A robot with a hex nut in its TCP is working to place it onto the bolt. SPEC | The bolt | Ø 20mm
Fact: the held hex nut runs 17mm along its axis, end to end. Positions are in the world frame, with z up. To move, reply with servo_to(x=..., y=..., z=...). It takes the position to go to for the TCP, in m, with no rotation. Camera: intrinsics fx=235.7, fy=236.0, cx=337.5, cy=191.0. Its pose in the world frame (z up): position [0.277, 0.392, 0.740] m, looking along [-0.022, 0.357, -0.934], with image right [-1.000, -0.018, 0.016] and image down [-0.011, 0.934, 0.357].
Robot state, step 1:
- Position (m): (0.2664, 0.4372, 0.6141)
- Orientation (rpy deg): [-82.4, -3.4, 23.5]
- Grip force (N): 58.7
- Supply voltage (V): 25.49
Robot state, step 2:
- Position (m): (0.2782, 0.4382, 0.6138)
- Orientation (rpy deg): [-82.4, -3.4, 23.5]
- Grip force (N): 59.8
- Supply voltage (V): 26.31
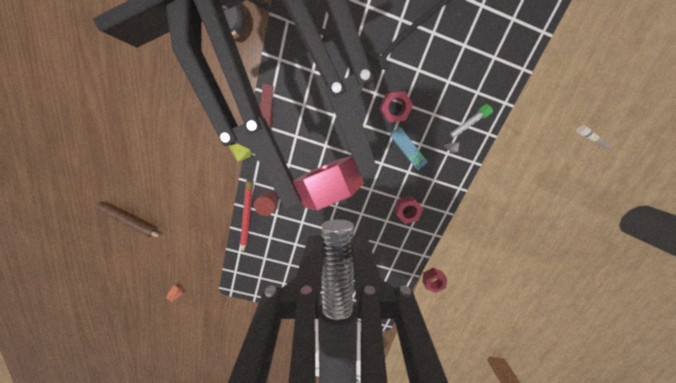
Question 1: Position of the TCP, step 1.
(0.2664, 0.4372, 0.6141)
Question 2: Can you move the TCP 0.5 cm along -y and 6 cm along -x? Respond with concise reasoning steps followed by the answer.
Now at (0.2782, 0.4382, 0.6138)
Move by (-0.0600, -0.0050, 0.0000)
x: 0.2782 - 0.0600 = 0.2182
y: 0.4382 - 0.0050 = 0.4332
z: 0.6138 + 0.0000 = 0.6138
Answer: servo_to(x=0.2182, y=0.4332, z=0.6138)
